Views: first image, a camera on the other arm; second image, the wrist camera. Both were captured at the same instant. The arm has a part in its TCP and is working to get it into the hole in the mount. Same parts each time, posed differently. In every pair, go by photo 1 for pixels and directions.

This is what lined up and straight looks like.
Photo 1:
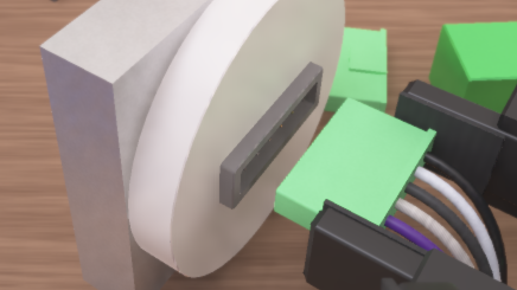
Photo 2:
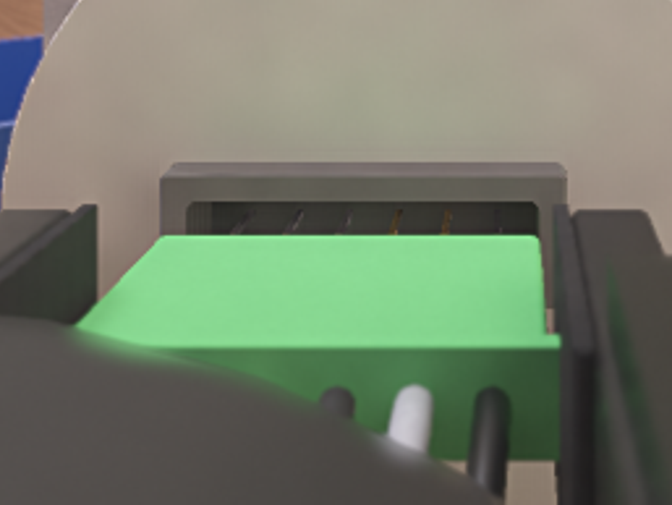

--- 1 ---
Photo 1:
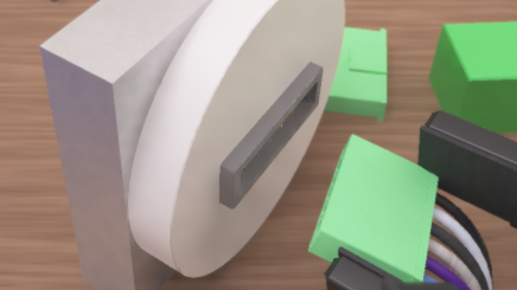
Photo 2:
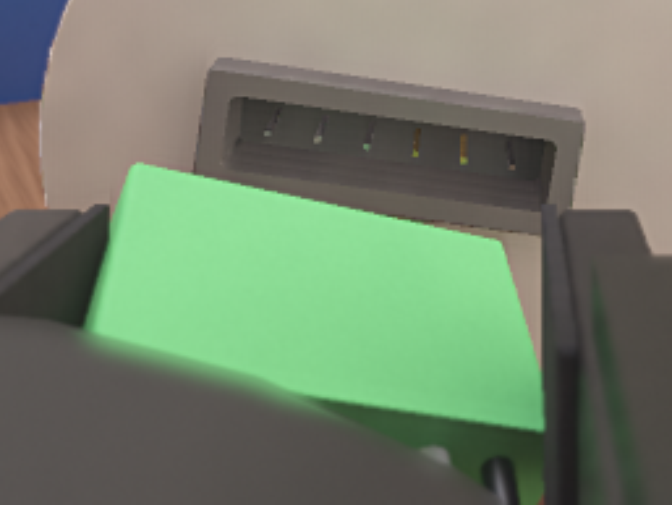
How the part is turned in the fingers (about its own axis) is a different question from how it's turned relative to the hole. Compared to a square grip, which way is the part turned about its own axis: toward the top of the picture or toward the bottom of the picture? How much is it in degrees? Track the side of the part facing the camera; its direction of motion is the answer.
23° up
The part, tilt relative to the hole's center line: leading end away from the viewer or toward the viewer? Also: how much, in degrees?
17° toward
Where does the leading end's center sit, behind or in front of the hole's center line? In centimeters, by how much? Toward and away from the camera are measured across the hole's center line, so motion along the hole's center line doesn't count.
0.2 cm in front
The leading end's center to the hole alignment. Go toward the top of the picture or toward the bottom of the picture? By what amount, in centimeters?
0.6 cm up
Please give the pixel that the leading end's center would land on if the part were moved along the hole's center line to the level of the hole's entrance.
(268, 156)

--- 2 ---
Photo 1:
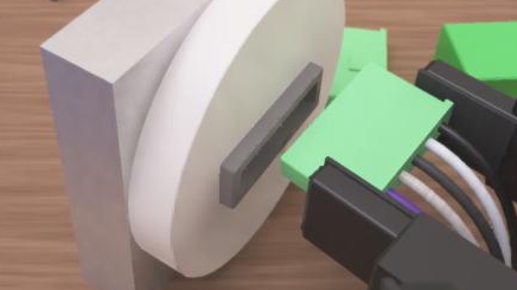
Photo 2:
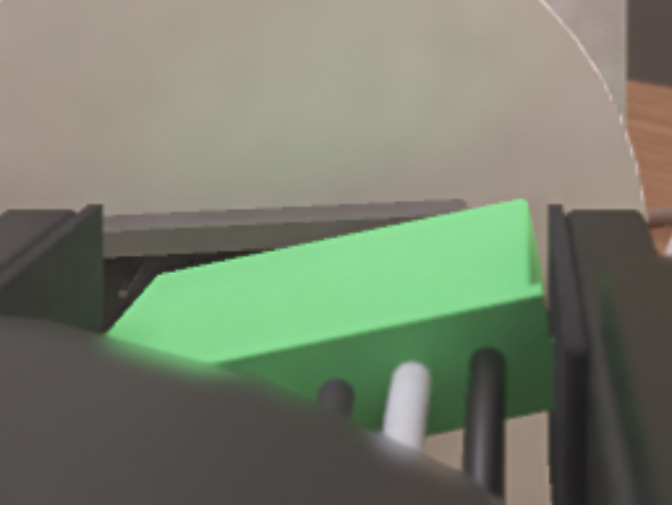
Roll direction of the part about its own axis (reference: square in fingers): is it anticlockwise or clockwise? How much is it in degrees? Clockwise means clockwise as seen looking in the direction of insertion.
12° anticlockwise
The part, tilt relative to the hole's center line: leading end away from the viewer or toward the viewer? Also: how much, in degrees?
5° away
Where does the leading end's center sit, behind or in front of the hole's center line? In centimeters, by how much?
0.3 cm behind
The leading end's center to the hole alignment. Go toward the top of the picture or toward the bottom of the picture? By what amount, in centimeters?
1.0 cm down
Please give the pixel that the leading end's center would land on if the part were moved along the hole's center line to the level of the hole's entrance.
(299, 103)
